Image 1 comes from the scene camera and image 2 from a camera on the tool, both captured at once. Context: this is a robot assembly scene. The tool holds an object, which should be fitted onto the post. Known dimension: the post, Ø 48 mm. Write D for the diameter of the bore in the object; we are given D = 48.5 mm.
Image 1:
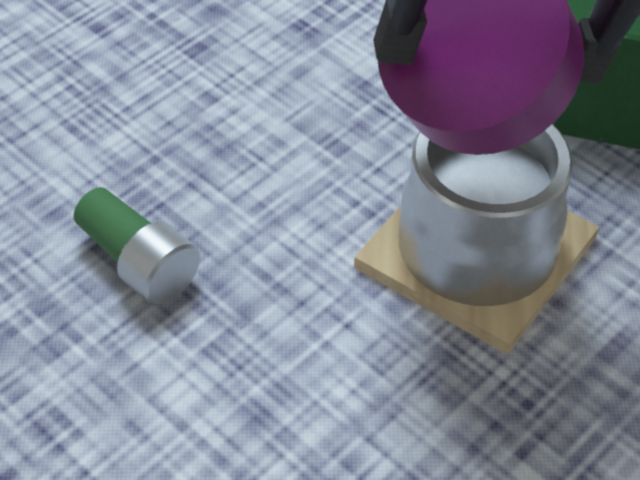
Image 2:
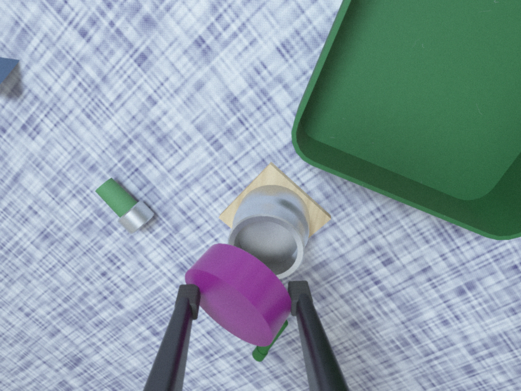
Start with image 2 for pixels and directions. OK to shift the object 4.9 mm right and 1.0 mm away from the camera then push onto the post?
No. Tilt the object's tail end 21° right and 24° toward the camera, pivoting on its leading end. Then make that move, and push it straight on.
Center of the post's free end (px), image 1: [492, 154]
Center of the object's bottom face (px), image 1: [489, 65]
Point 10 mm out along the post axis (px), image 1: [496, 131]
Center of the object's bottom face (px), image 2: [247, 281]
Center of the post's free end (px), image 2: [265, 249]
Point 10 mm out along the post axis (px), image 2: [263, 258]
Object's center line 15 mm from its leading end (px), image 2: [230, 303]
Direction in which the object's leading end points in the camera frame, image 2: [0.55, -0.59, 0.59]
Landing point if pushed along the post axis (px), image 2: [258, 246]
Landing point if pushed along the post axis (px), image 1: [476, 150]
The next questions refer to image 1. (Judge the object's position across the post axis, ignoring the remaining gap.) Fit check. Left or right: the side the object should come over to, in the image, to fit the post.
Right
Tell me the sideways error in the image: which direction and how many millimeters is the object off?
Left, 5.0 mm
